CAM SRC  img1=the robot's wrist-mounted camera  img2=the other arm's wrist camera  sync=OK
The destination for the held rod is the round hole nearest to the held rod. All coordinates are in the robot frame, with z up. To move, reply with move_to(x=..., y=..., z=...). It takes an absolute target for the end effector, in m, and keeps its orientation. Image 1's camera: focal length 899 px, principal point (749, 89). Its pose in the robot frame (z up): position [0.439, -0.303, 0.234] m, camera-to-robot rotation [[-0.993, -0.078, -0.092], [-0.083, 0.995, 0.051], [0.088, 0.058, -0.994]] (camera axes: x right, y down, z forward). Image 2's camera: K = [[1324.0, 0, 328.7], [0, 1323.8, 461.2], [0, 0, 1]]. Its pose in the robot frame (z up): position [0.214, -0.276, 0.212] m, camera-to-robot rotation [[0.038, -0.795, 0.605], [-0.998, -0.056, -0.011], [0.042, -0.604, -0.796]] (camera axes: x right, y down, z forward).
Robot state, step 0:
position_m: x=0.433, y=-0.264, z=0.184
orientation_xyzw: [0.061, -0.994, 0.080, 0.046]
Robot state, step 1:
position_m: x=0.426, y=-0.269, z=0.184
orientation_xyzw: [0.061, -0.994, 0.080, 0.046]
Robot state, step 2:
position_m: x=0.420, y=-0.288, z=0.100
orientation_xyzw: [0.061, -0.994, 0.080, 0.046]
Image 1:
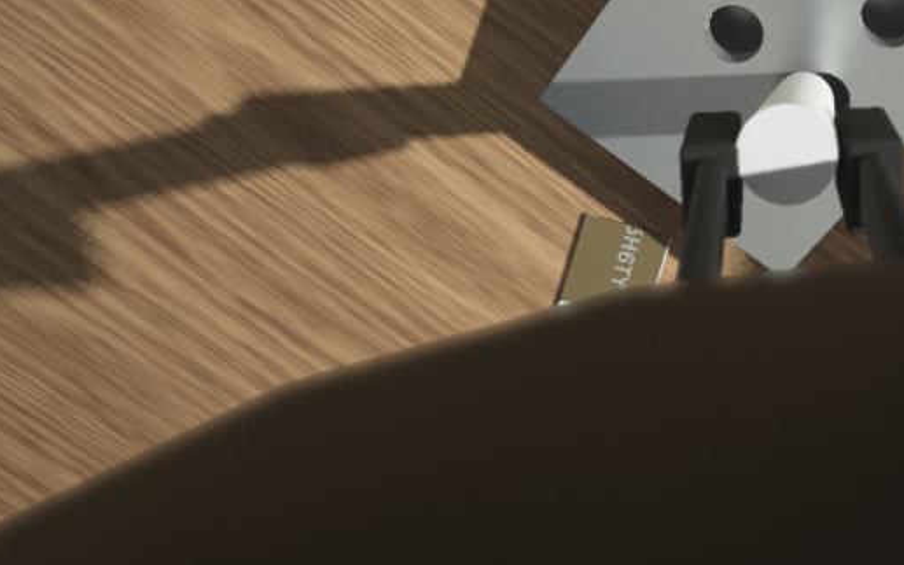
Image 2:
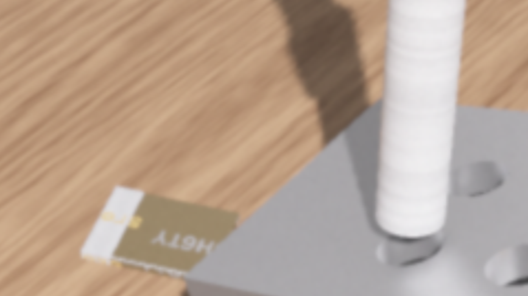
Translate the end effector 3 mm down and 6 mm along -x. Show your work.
Now at x=0.420, y=-0.288, z=0.100
Move by x=-0.006, y=0.000, z=-0.003
x: 0.420 - 0.006 = 0.414
y: -0.288 + 0.000 = -0.288
z: 0.100 - 0.003 = 0.097
=> move_to(x=0.414, y=-0.288, z=0.097)
